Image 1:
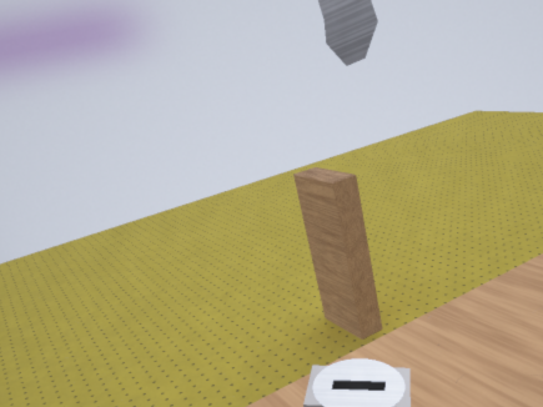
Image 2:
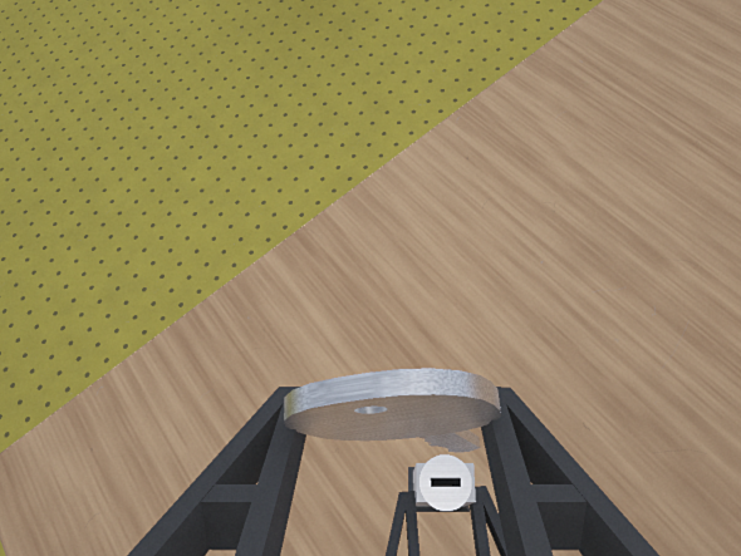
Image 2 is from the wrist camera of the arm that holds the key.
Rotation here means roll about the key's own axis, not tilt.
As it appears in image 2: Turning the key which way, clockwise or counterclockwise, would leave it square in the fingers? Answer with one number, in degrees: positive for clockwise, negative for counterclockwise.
+4
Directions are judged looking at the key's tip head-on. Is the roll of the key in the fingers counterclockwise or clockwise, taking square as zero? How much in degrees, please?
Clockwise, 4 degrees
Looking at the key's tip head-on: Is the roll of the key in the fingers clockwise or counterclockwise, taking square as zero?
Clockwise
